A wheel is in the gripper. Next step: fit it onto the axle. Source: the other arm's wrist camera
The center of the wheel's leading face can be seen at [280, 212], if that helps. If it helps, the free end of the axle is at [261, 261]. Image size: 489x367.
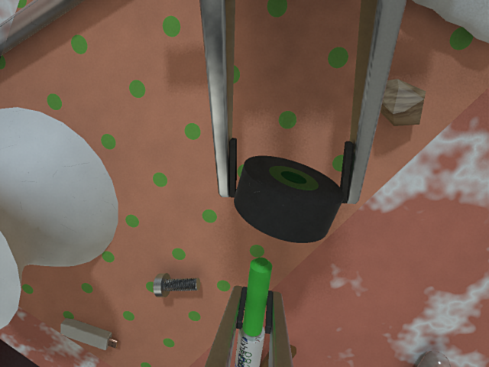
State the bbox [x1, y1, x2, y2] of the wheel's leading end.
[233, 188, 327, 244]

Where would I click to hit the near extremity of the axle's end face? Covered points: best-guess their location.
[261, 265]

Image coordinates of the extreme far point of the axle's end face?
[262, 257]

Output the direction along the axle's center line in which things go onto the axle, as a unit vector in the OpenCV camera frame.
[-0.09, 0.91, 0.41]

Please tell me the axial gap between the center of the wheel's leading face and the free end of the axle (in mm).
26 mm

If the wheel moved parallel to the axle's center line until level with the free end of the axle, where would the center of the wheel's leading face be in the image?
[271, 265]

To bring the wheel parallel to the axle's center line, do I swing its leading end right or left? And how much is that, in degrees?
right, 10.0°

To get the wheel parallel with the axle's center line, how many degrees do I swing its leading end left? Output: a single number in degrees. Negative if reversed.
-10.0

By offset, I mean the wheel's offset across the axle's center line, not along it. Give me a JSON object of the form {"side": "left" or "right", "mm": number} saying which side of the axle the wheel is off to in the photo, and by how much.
{"side": "right", "mm": 5}

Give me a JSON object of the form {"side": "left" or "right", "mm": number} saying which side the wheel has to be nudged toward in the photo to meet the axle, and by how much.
{"side": "left", "mm": 5}

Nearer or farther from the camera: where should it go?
farther
